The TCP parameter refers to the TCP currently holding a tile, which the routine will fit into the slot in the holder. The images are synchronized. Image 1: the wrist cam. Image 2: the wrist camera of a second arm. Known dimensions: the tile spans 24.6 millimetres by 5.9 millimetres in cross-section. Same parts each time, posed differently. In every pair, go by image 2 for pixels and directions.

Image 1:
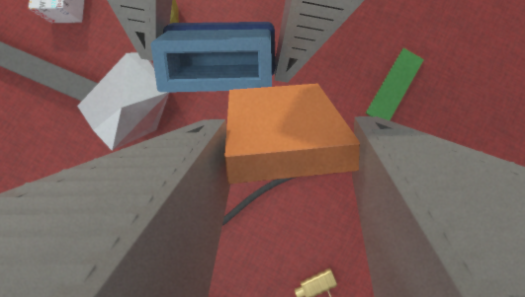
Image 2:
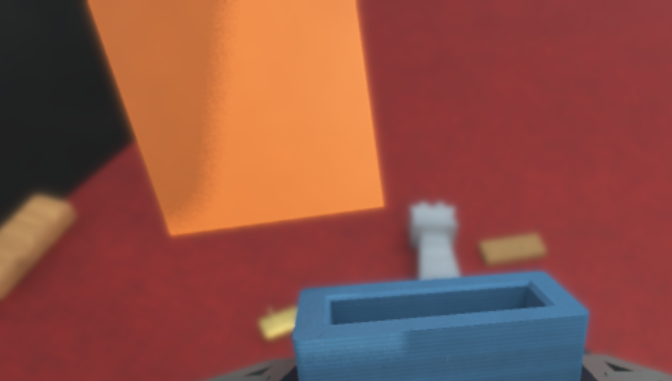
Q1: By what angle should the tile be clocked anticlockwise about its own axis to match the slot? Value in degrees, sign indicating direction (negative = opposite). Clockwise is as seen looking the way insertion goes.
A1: -1
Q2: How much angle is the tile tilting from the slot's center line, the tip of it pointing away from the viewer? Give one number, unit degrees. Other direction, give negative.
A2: +2
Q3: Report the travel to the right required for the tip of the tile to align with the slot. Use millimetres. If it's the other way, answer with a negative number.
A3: +18.1
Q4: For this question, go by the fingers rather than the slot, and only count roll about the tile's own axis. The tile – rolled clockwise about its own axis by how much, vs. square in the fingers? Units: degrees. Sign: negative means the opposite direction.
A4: 0
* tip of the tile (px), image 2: [282, 215]

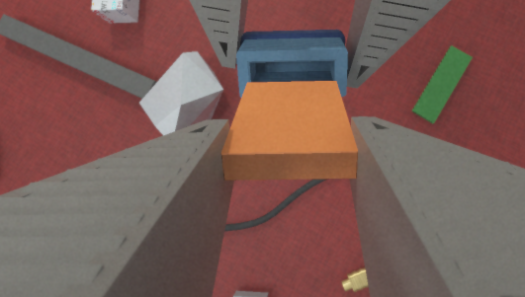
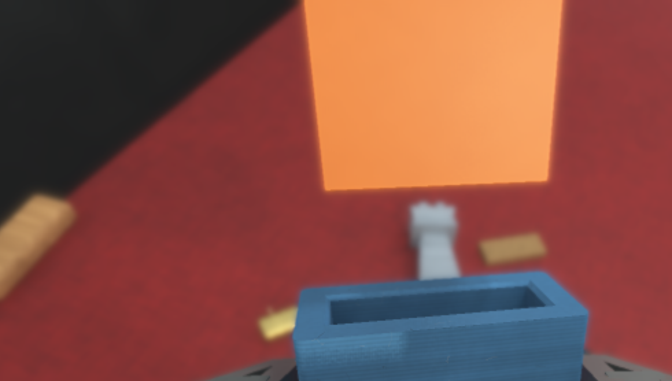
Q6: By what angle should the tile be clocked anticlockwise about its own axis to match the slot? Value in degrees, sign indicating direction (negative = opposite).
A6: 0
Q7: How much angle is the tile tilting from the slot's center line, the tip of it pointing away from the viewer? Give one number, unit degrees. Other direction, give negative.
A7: 0
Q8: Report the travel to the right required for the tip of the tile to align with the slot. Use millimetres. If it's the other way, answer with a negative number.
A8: 0.0
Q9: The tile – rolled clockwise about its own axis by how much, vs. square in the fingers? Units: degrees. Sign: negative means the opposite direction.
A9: 0
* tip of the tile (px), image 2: [435, 182]

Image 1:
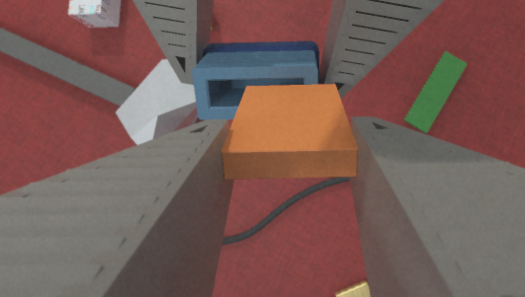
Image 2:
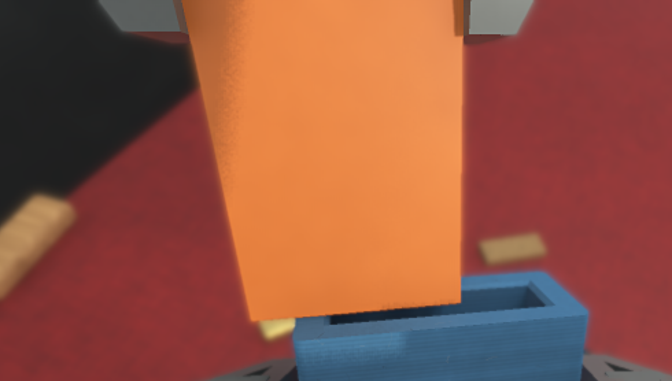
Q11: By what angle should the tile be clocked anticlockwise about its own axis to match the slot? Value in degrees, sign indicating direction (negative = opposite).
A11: 0
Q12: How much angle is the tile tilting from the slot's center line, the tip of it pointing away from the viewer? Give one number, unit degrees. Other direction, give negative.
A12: +2
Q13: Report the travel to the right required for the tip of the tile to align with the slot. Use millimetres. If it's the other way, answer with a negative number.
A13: +9.9
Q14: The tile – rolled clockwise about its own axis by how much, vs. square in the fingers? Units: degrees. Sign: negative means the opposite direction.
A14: 0
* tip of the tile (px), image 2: [358, 302]

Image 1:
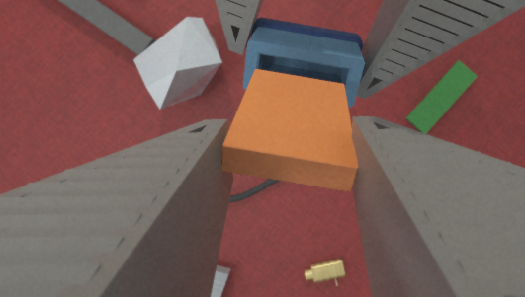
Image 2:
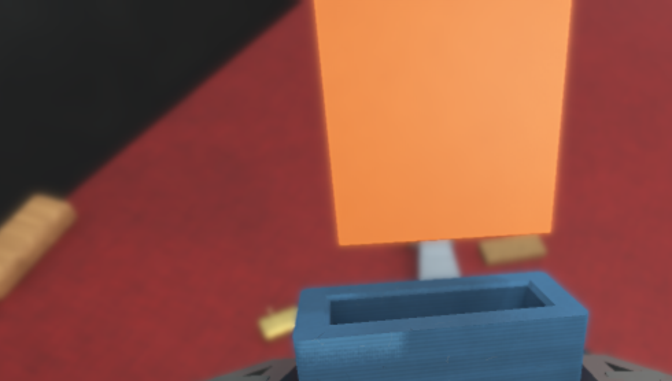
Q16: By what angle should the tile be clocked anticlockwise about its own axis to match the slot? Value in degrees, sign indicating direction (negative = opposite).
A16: 0
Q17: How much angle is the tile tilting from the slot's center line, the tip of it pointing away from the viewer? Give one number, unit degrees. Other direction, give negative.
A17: 0
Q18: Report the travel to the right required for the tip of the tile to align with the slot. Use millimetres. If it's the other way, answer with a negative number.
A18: -0.9
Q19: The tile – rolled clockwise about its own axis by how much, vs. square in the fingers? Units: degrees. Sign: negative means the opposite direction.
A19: +10
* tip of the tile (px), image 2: [443, 233]
